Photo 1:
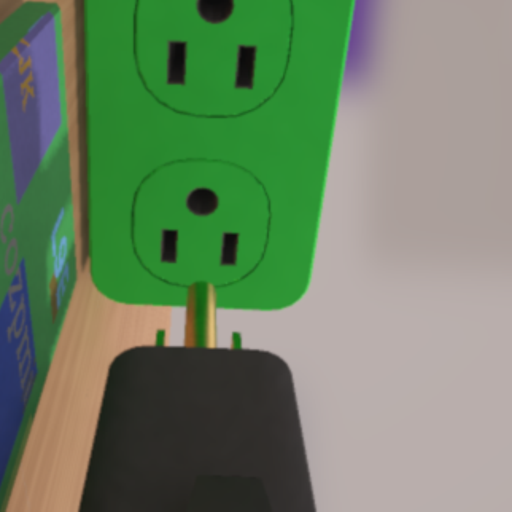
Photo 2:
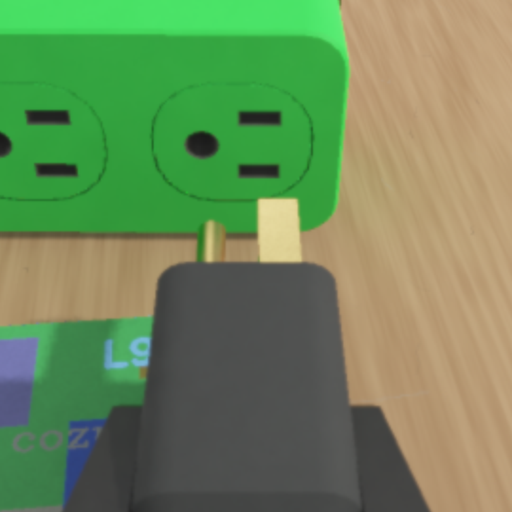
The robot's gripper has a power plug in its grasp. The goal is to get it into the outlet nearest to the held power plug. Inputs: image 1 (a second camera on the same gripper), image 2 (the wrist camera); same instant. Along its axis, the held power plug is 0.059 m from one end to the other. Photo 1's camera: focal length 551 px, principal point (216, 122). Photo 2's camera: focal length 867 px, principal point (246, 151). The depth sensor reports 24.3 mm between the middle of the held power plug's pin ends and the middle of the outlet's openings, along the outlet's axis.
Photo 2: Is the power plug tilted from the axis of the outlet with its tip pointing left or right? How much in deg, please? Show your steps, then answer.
Tip at (246, 229)
50 mm back along its center line: (246, 502)
If it were straight, that would be at (246, 502)
The difference has a component of 0.0 px left
At about 8.1 px/mm, that's 0.0 / 8.1 = 0.0 mm
Its tail end leans asin(0.0 / 50) = 0° that way
Answer: 0 degrees
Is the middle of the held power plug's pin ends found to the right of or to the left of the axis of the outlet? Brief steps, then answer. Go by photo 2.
Tip at (246, 229), outlet at (232, 145)
Gap along the axis ≈ 24.3 mm
Pushed straight in, it lands at (246, 144)
Its miss has a component of 14.0 px right
Scale that way ≈ 5.21 px/mm
Offset = 14.0 / 5.21 = 2.7 mm
Answer: Right
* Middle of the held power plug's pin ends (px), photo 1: (199, 319)
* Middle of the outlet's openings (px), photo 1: (200, 226)
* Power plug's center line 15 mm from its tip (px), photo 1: (198, 393)
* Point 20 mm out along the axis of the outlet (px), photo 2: (230, 214)
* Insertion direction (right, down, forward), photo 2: [0.00, -0.60, 0.80]
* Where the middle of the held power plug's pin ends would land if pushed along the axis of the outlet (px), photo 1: (201, 237)
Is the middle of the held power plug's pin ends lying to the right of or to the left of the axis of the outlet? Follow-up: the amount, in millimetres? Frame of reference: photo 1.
0.2 mm right
